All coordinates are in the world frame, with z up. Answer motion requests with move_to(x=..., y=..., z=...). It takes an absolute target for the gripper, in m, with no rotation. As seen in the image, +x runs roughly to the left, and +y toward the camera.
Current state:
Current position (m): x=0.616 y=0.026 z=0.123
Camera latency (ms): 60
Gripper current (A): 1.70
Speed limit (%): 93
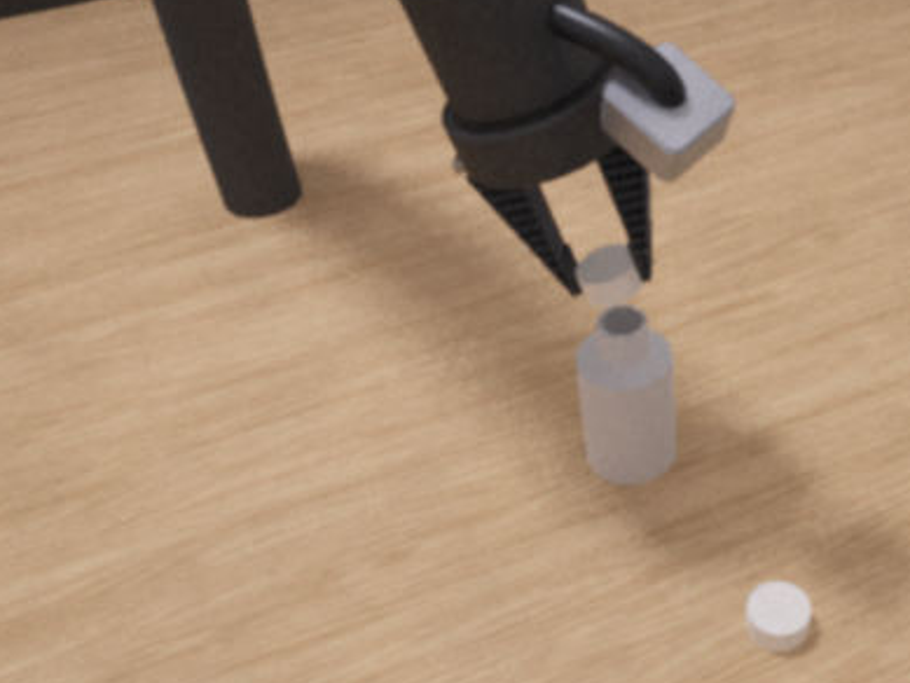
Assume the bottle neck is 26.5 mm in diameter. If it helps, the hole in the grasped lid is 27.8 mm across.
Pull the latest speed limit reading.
93%
